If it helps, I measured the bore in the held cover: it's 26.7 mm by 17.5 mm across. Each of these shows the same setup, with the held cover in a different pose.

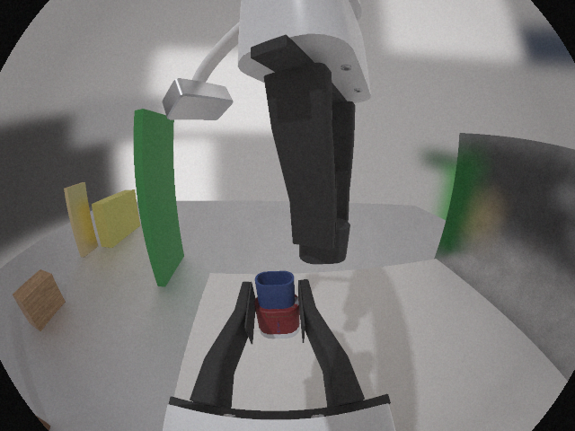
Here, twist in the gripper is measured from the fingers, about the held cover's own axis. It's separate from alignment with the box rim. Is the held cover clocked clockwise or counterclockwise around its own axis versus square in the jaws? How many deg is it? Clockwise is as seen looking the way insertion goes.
counterclockwise, 30°
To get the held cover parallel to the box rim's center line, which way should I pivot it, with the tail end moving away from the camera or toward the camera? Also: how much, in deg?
0°
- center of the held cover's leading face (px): (322, 255)
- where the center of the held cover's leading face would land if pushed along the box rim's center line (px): (321, 274)

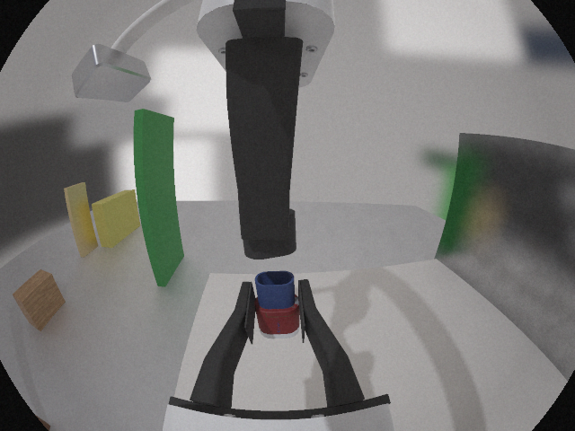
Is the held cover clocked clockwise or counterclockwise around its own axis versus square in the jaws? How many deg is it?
counterclockwise, 16°
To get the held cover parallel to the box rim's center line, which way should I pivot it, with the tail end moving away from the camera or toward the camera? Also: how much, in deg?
toward, 4°
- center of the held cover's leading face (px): (270, 250)
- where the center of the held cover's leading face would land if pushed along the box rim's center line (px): (273, 284)

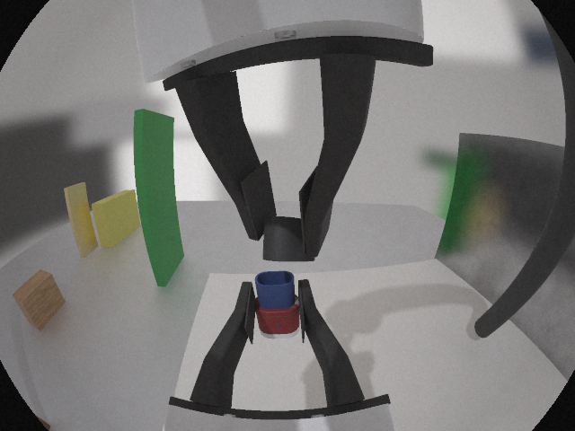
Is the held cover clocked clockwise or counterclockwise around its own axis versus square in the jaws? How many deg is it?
clockwise, 35°
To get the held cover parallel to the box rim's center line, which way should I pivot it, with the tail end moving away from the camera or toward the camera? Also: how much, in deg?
toward, 27°
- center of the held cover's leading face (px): (289, 260)
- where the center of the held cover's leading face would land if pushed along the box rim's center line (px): (290, 290)

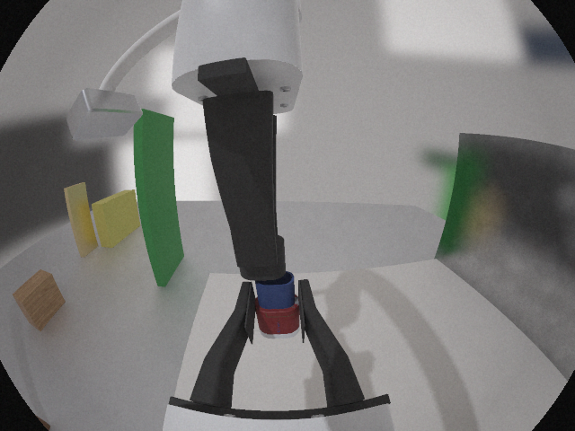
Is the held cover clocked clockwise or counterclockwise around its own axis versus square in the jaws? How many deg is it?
0°
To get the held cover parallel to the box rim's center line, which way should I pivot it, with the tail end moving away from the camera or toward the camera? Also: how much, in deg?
0°
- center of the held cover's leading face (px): (263, 271)
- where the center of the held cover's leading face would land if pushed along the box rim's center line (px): (263, 277)

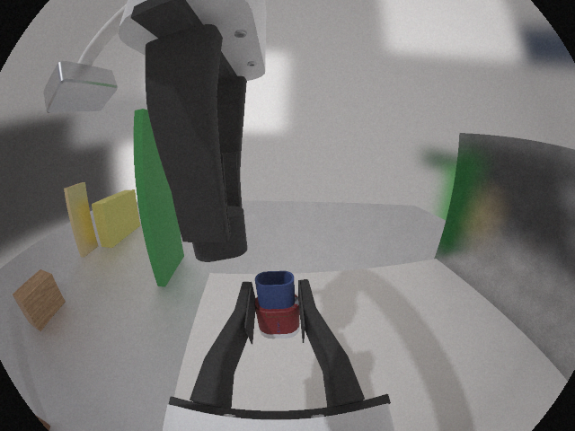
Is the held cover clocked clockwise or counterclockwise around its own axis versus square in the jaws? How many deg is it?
counterclockwise, 22°
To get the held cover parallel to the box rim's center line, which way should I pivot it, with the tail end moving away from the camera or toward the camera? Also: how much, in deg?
away, 1°
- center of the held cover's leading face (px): (221, 251)
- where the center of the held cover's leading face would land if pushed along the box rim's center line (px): (230, 291)

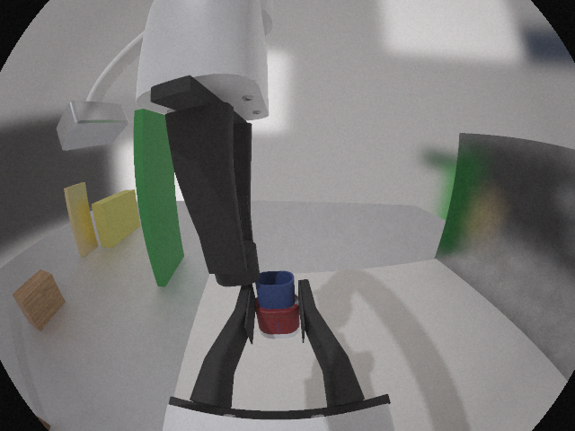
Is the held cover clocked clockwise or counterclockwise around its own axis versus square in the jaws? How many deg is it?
counterclockwise, 9°
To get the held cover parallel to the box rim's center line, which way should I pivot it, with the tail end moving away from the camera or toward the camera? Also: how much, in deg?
away, 2°
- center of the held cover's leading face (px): (238, 276)
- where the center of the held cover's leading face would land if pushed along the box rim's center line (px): (238, 278)
